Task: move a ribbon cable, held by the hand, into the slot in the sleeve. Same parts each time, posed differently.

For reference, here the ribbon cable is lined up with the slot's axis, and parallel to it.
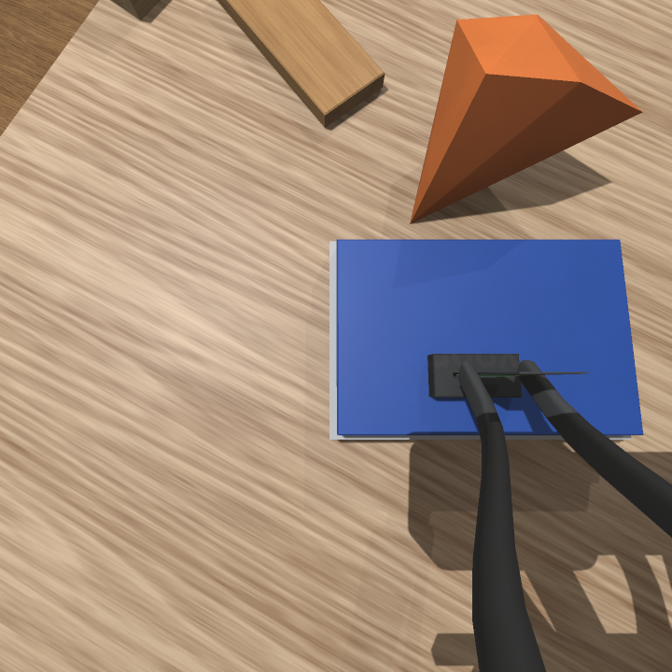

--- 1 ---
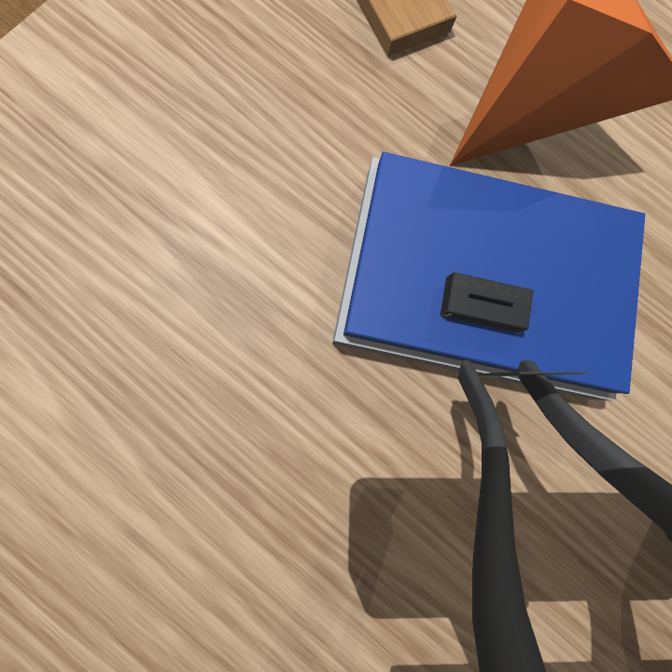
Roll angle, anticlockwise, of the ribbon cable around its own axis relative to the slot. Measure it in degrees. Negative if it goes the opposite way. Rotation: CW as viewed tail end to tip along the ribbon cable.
11.8

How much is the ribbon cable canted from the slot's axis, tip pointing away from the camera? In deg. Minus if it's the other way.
3.4
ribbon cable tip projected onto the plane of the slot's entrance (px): (476, 375)
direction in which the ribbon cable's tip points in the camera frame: [0.00, 0.14, 0.99]

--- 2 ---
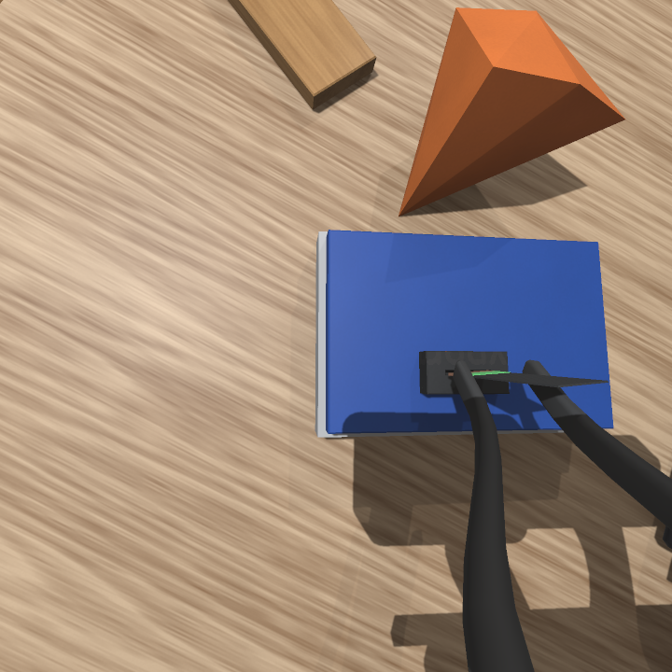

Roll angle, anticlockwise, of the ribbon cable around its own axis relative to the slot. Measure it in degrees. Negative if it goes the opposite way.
3.2

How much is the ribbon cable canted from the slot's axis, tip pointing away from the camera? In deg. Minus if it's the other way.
-11.2
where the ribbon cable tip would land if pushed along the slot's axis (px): (463, 372)
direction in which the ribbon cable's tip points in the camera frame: [-0.30, 0.05, 0.95]

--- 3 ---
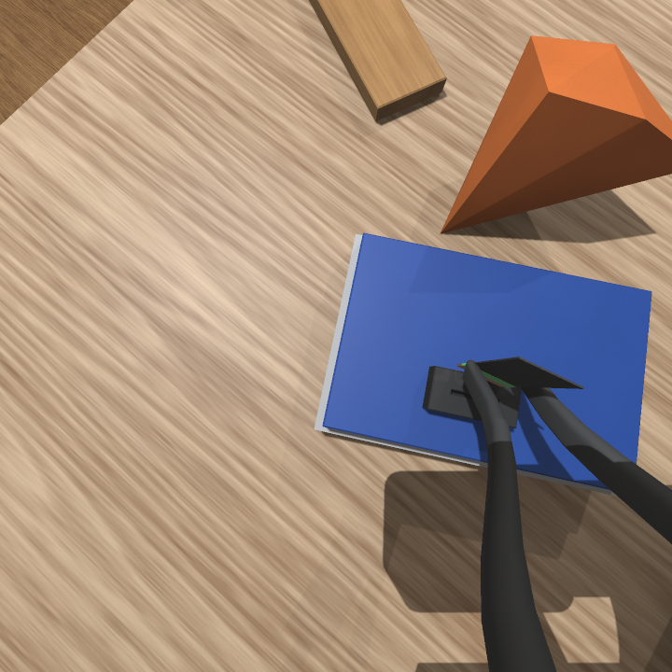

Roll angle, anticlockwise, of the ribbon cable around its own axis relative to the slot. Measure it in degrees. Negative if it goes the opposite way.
-13.9

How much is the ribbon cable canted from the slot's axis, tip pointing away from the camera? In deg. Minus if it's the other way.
-0.1
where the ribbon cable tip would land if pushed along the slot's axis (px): (478, 375)
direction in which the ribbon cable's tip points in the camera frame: [0.00, 0.14, 0.99]

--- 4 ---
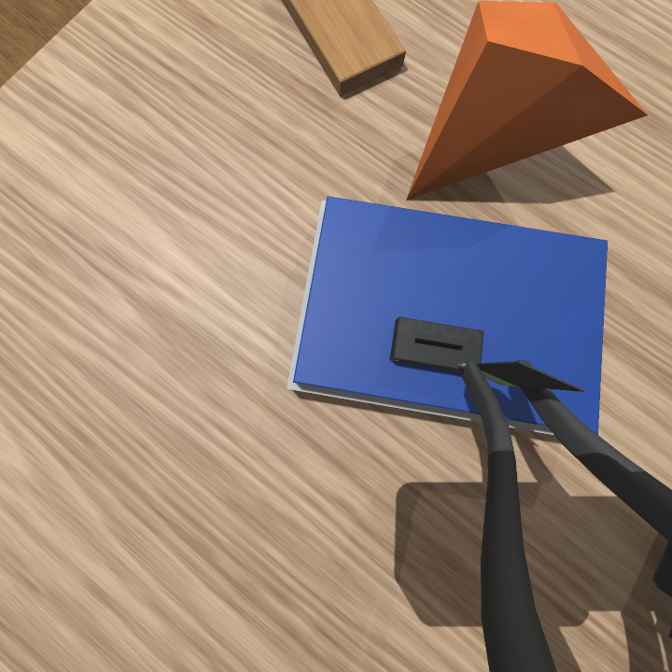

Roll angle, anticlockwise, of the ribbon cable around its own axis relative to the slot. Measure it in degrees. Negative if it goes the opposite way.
-14.7

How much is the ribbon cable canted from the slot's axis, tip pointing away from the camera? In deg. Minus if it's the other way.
0.9
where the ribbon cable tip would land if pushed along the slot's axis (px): (478, 374)
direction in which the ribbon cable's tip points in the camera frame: [0.01, 0.11, 0.99]

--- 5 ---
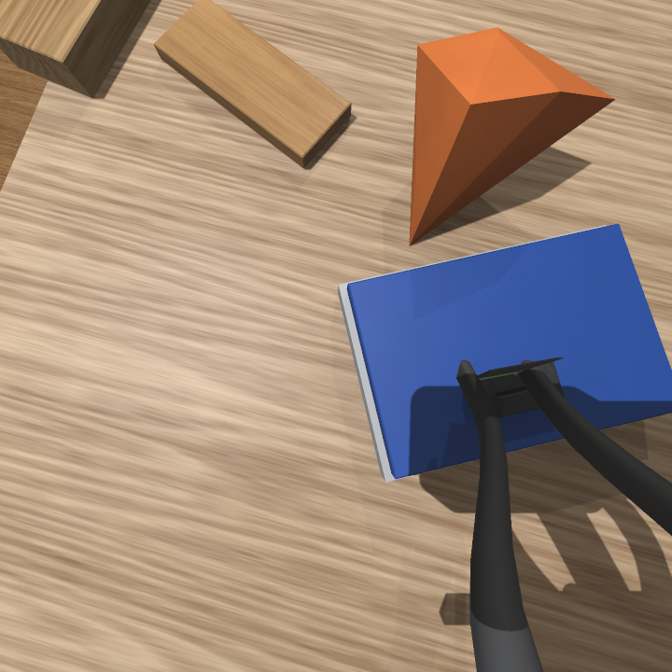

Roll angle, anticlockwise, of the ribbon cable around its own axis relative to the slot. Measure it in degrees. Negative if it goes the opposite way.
-2.6

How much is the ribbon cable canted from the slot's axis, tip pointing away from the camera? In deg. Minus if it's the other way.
12.4
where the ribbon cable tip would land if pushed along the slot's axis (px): (483, 377)
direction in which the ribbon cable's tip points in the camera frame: [0.21, 0.20, 0.96]

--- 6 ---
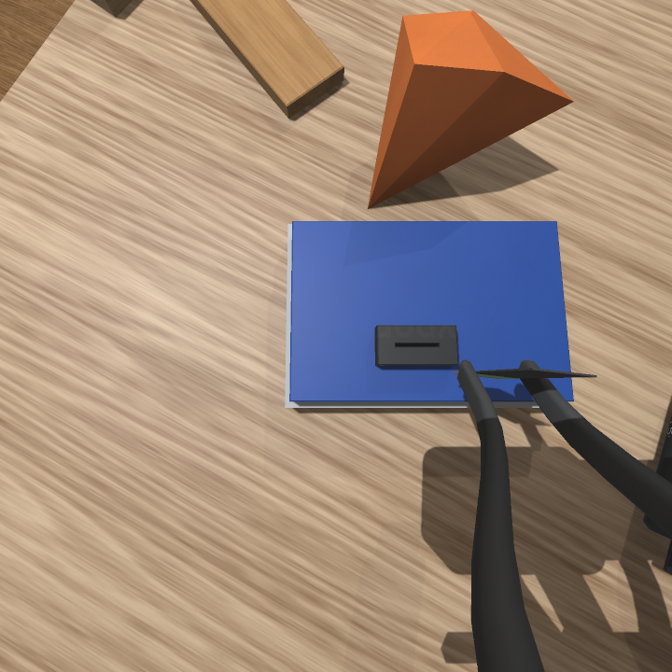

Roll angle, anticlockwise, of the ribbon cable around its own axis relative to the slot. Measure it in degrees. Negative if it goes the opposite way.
-6.0

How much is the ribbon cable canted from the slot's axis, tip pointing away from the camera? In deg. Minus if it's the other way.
-5.5
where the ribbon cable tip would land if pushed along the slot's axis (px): (464, 375)
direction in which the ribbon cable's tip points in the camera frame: [-0.10, 0.14, 0.99]

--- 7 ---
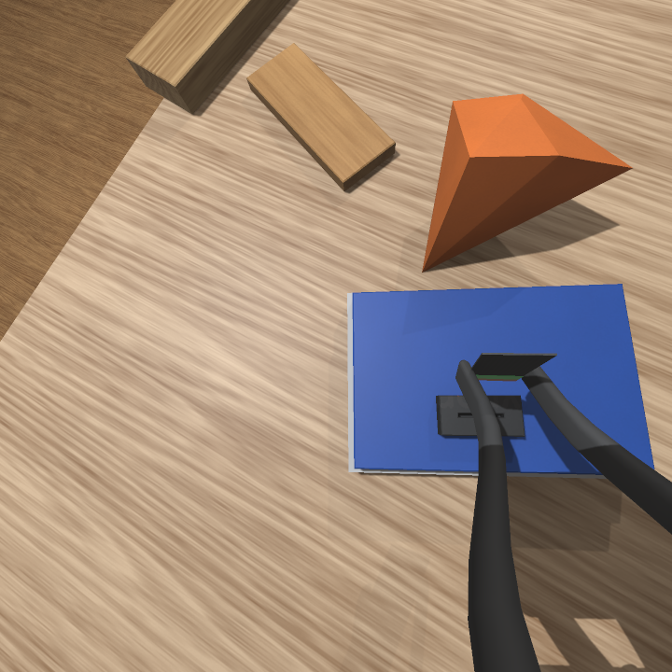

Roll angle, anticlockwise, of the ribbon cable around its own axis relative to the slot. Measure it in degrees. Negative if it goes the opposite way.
-2.9

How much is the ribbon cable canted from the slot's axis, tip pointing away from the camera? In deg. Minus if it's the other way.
7.4
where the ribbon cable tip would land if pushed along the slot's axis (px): (475, 382)
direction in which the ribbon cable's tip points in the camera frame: [0.25, 0.28, 0.93]
